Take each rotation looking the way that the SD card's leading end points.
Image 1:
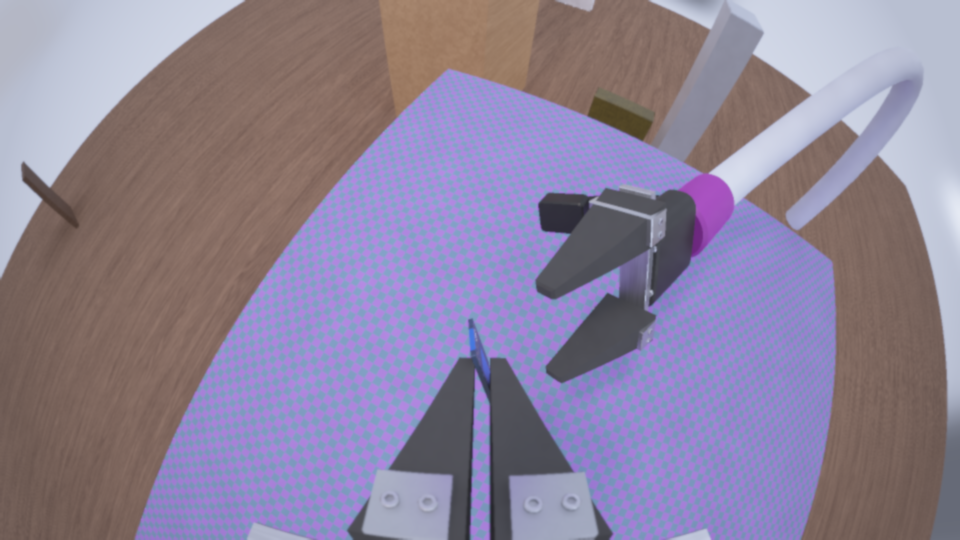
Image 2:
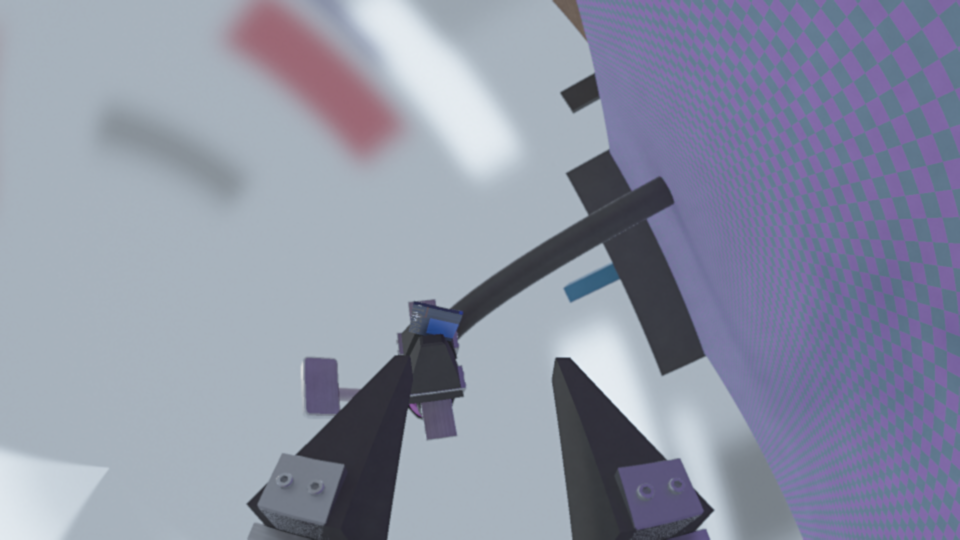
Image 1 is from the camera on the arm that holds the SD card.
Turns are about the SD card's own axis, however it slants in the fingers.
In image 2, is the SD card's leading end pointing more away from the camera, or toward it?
toward

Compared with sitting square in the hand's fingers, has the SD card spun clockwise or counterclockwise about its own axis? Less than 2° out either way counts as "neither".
counterclockwise

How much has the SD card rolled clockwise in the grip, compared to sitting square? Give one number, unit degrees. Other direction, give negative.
-18

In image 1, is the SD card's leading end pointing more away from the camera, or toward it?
away
